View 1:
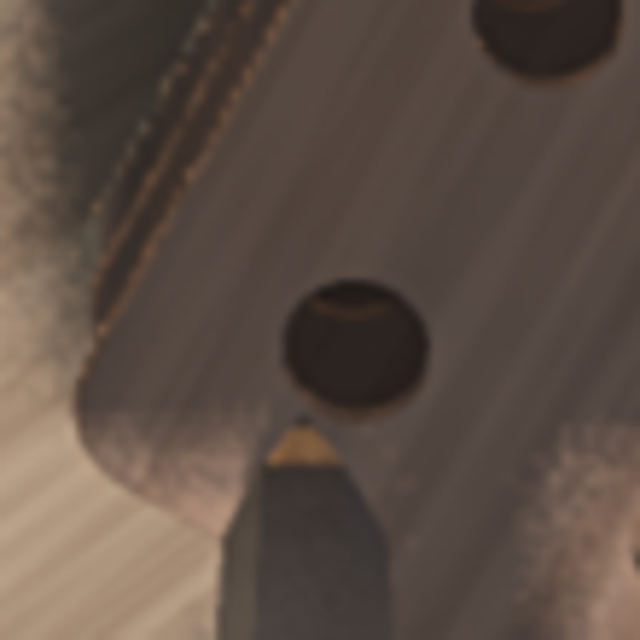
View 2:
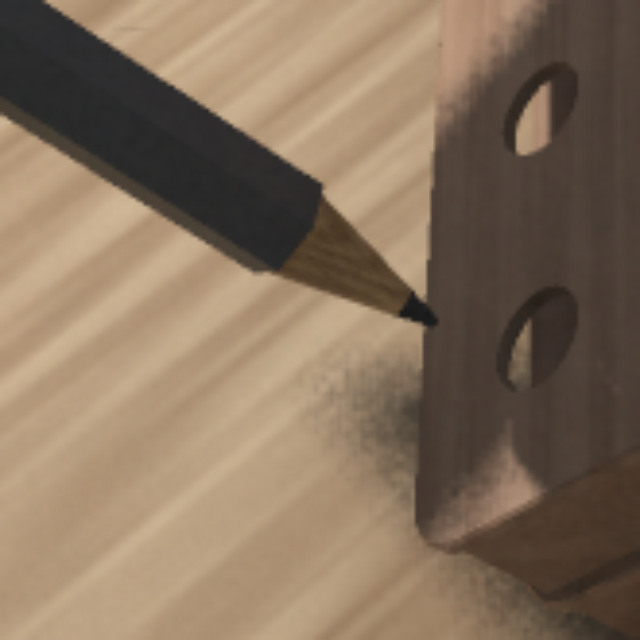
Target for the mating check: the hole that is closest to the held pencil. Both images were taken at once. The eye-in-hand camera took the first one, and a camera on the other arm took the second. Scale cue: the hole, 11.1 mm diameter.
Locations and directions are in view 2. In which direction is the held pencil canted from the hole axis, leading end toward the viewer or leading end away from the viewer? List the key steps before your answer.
Leading end at [435, 323]
30 mm back along its center line: [178, 158]
If it were straight, that would be at [186, 178]
The difference has a component of 20.4 px away from the viewer
At about 5.0 px/mm, that's 20.4 / 5.0 = 4.1 mm
Its rear end leans asin(4.1 / 30) = 8° that way, so its leading end points toward the viewer
Final answer: Toward
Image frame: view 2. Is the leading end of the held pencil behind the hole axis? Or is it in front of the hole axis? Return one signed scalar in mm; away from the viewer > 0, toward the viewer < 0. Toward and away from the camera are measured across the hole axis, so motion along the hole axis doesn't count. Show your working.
View 2: leading end at [435, 323], hole at [537, 338]
View 1: leading end at [304, 424], hole at [355, 351]
Let g be the gap along the axis, d the offset away from view 2's camera, and s the offset downward in view 2
s ≈ 3.7 mm
In view 2 it looks 9.0 mm out along the axis: 0.82 g + 0.57 d - 0.01 s = 9.0
In view 1 it looks 4.6 mm out along the axis: 0.47 g - 0.85 d + 0.22 s = 4.6
Solving: g = 10.2 mm, d = 1.2 mm
Final answer: 1.2
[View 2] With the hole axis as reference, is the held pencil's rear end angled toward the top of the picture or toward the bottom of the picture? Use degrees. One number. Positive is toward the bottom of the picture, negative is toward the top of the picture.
-2
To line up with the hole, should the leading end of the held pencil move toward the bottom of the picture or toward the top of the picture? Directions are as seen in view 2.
Up
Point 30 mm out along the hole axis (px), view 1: [367, 601]
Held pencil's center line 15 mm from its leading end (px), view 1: [304, 518]
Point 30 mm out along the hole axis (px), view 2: [301, 197]
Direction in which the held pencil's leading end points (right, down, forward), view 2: [0.72, 0.54, 0.43]
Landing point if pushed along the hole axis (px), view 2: [511, 367]
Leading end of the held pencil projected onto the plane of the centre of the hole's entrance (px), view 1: [303, 349]
